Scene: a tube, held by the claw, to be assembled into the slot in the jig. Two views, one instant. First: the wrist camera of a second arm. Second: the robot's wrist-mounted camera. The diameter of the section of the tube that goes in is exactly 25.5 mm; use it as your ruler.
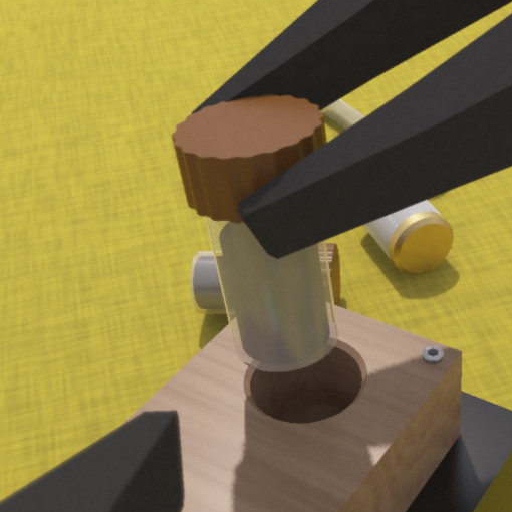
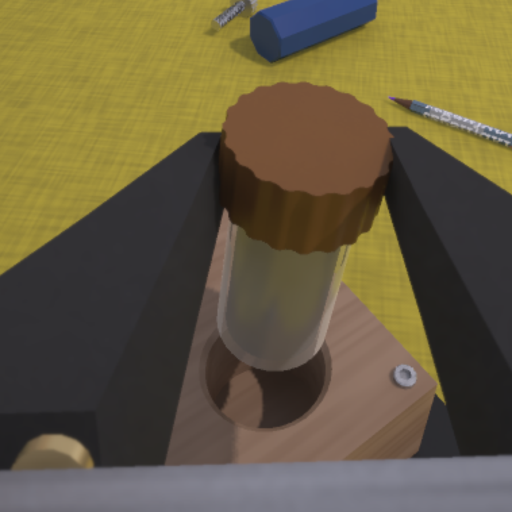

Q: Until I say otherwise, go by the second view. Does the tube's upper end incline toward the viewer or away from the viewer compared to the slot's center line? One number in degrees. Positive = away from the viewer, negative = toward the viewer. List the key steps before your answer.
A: If it were straight, the tube would be seen about 35° from end-on
It's seen about 35° from end-on
Its upper end leans 35 - 35 = 0°
So: 0

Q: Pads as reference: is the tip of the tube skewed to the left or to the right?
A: left

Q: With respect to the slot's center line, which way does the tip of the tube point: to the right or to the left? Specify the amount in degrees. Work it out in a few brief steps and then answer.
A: Tip at [271, 321]
50 mm back along its center line: [304, 160]
If it were straight, that would be at [276, 158]
The difference has a component of 28.2 px to the right
At about 5.33 px/mm, that's 28.2 / 5.33 = 5.3 mm
Its upper end leans asin(5.3 / 50) = 6° that way, so its tip points to the left
So: left, 6°

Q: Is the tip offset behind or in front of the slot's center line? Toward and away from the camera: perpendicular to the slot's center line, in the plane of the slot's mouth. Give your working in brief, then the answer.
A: The second view: tip at [271, 321], slot at [265, 363]
The first view: tip at [287, 342], slot at [305, 377]
Let g be the gap along the axis, d the offset away from the second view's camera, and s the offset to the right in the second view
s ≈ 1.2 mm
In the second view it looks 9.0 mm out along the axis: 0.52 g + 0.85 d - 0.01 s = 9.0
In the first view it looks 9.0 mm out along the axis: 0.72 g - 0.18 d + 0.68 s = 9.0
Solving: g = 12.2 mm, d = 3.2 mm
So: behind
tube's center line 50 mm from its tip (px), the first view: [253, 154]
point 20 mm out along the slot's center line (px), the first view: [297, 317]
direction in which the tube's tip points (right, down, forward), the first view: [0.10, 0.81, 0.58]
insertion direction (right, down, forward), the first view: [0.06, 0.75, 0.66]
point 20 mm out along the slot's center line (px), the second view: [266, 311]
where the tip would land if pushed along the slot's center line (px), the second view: [271, 352]
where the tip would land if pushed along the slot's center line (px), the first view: [292, 377]
